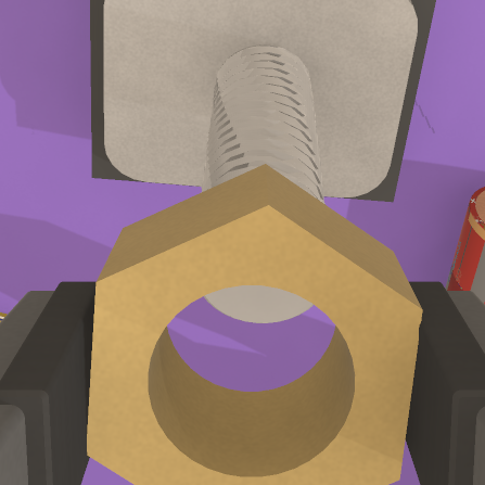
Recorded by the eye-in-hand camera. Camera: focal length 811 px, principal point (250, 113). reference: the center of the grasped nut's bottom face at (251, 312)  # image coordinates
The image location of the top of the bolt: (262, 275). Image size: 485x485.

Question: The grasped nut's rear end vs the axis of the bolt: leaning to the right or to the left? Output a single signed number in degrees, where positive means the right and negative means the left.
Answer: 1

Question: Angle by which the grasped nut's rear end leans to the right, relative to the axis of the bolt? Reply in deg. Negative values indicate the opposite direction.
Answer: 1

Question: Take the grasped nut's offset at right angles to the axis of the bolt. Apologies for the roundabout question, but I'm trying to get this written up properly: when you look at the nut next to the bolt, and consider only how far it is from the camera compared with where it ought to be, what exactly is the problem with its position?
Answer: It's too close to the camera

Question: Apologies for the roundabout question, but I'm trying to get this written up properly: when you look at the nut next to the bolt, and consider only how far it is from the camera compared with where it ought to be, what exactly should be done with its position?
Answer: Move it farther from the camera

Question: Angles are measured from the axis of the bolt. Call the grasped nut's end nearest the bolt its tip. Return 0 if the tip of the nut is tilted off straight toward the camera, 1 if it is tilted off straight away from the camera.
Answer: 1
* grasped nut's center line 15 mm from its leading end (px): (251, 361)
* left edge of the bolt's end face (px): (198, 274)
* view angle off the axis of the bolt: 41°
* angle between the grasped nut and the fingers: 0°
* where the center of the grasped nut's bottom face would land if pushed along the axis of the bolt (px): (252, 234)
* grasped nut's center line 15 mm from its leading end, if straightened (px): (249, 394)
